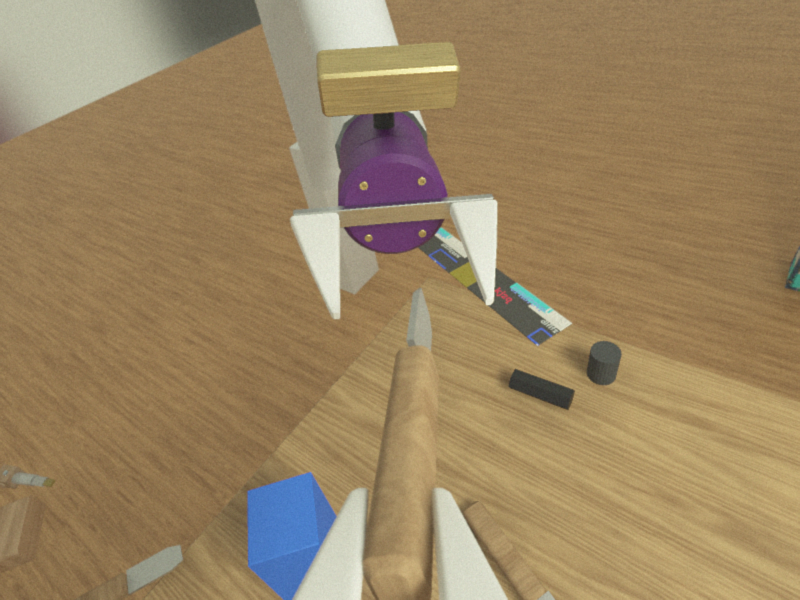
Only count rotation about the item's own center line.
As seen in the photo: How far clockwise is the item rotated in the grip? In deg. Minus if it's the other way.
-16
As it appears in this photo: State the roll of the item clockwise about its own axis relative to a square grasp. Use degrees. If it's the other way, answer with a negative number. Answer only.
-16
